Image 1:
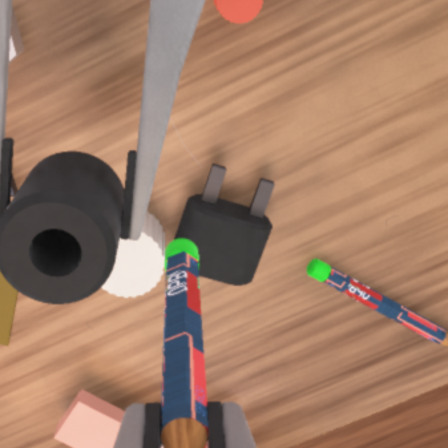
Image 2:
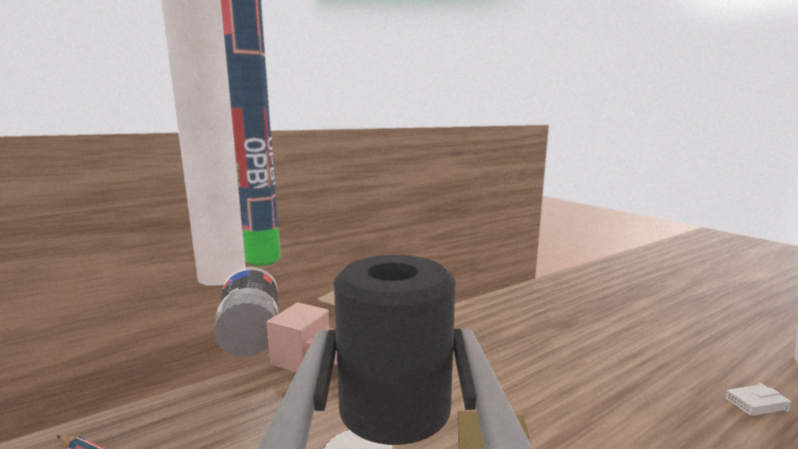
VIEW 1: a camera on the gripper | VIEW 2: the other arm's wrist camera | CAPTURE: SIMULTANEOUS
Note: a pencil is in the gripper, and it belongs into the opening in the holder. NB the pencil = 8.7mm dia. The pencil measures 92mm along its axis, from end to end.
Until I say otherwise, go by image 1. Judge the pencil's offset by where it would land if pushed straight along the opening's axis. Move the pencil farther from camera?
Yes
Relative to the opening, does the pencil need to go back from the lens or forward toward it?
Back from the lens, 8.9 mm.
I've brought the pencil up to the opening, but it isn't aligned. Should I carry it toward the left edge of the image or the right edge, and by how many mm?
The left edge, 32.4 mm
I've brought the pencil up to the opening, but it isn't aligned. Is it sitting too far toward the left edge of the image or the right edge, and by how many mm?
The right edge, 32.4 mm
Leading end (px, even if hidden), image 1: [181, 252]
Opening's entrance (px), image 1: [55, 253]
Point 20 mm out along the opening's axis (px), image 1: [42, 286]
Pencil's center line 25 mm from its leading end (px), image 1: [182, 295]
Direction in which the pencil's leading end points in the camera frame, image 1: [-0.01, -0.35, 0.94]
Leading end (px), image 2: [263, 261]
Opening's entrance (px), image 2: [392, 271]
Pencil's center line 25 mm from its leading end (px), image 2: [255, 163]
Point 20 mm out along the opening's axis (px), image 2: [392, 199]
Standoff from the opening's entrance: 4.9 mm
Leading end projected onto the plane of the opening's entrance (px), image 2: [264, 279]
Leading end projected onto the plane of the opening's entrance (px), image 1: [181, 245]
